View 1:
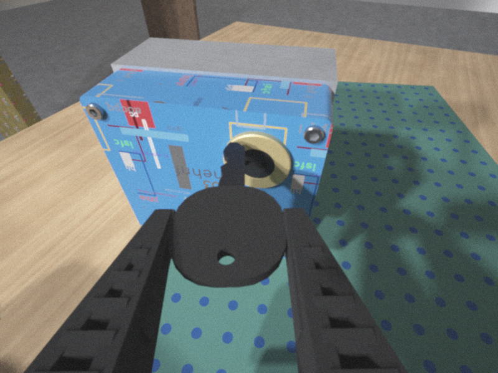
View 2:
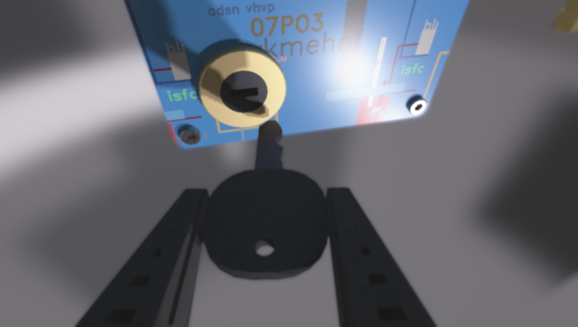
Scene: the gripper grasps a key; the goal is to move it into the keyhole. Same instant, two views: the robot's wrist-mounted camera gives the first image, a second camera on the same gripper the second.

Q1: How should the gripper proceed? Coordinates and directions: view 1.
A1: Swing the key's back end 11.2° left and 3.6° away from the camera, pivoting on its leading end. Shift the key 9.5 mm right and 7.5 mm away from the camera. Then slide it straight in.
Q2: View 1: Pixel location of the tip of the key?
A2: (233, 144)
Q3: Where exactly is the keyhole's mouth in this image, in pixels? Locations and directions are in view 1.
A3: (256, 164)
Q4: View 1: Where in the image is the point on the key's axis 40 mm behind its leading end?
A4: (227, 249)
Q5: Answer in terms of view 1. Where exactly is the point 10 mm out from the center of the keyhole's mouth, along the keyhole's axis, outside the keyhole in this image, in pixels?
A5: (250, 183)
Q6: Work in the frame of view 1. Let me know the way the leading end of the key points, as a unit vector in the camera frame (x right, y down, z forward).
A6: [-0.01, -0.70, 0.71]
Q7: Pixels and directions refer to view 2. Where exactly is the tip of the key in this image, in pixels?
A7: (272, 123)
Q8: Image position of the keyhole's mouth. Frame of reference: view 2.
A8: (244, 92)
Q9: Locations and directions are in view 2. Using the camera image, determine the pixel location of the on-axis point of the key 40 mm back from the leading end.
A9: (265, 238)
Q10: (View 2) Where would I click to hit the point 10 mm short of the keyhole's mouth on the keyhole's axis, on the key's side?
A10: (248, 112)
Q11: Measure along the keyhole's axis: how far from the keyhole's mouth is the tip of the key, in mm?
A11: 3.0 mm
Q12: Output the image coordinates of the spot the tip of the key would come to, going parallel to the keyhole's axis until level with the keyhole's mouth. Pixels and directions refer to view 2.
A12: (270, 117)
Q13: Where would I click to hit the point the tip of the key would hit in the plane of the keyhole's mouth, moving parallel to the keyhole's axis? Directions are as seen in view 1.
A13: (235, 139)
